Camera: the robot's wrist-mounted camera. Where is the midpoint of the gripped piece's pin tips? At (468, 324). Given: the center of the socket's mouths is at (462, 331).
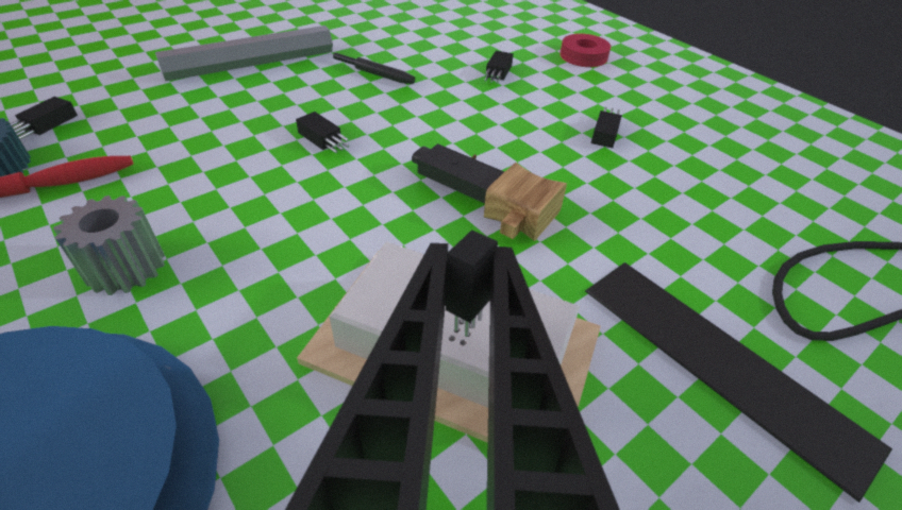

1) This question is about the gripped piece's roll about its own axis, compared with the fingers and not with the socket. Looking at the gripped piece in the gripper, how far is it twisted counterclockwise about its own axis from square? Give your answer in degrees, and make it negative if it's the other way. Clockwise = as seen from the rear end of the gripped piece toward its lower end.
-31
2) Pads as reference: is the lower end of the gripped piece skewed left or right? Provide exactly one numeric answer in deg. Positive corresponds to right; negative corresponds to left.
0
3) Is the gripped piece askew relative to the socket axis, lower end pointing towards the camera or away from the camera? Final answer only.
Towards
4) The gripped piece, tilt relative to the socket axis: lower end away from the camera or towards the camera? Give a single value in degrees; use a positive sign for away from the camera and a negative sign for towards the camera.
-3
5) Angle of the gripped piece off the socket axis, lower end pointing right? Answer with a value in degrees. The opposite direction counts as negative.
2
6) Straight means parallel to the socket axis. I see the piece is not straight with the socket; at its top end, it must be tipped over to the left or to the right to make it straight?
It must be tipped to the right.
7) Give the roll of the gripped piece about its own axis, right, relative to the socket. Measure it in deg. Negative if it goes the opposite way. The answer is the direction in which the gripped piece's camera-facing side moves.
-12
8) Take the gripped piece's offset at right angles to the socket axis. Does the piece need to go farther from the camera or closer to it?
Farther from the camera, by 2.2 mm.
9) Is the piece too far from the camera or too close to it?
Too close to the camera, by 2.2 mm.
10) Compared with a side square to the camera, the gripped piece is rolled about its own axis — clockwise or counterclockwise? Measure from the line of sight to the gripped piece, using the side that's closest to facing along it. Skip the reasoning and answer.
Clockwise
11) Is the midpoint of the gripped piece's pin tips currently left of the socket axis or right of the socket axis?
Right
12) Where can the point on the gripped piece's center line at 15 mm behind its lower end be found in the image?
(470, 287)
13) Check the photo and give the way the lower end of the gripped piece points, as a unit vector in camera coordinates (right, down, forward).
[-0.02, 0.75, 0.66]
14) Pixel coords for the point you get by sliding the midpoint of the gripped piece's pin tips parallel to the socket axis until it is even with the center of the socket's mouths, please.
(466, 338)
